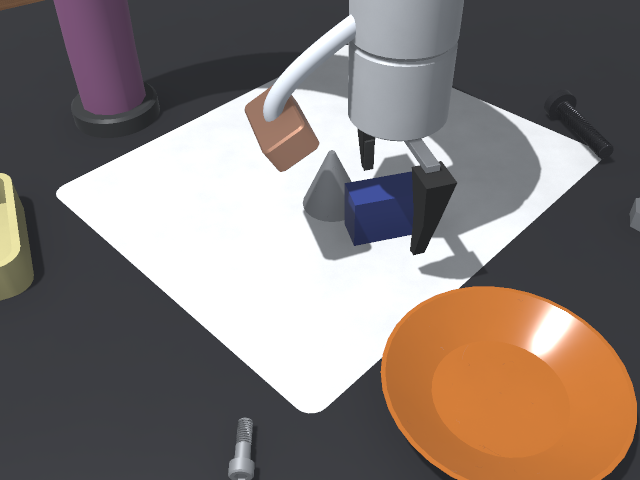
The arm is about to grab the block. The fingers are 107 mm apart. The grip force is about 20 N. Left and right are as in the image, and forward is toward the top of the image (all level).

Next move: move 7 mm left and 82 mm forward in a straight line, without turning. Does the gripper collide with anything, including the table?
Yes.
